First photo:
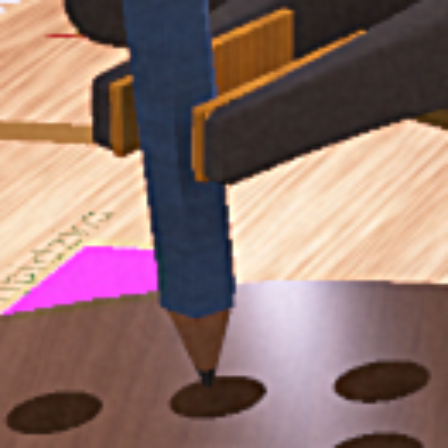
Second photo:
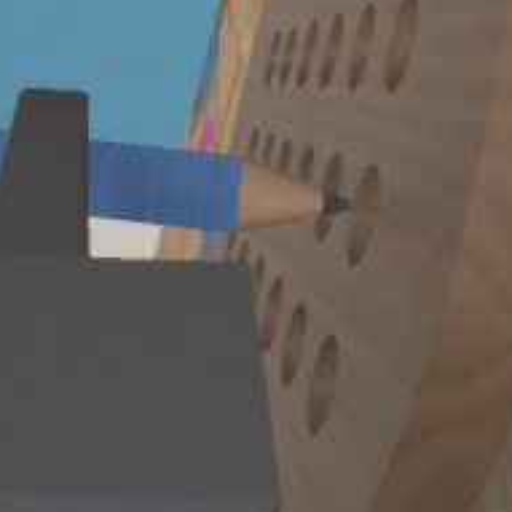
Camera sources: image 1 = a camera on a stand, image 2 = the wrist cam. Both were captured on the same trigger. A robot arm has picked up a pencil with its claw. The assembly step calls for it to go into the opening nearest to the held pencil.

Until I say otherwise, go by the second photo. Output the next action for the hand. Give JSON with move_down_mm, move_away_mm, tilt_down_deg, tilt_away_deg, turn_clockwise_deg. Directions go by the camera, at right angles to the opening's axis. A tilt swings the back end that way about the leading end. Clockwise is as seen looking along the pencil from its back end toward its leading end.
{"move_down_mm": 0.6, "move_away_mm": -0.1, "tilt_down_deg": -6, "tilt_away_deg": -10, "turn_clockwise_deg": 0}

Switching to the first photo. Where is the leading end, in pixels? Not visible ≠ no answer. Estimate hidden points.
(208, 385)

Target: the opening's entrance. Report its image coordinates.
(217, 396)

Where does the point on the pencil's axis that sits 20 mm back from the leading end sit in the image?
(186, 191)

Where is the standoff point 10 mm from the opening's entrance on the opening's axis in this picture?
(196, 295)

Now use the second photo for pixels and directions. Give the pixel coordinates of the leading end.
(349, 205)

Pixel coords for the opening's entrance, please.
(363, 215)

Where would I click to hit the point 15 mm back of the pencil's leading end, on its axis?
(179, 187)

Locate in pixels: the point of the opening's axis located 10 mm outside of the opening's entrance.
(252, 192)

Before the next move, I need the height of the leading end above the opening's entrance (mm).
1.3

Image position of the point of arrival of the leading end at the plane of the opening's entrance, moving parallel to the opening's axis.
(364, 208)

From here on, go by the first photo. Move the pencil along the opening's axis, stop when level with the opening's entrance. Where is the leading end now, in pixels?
(211, 398)
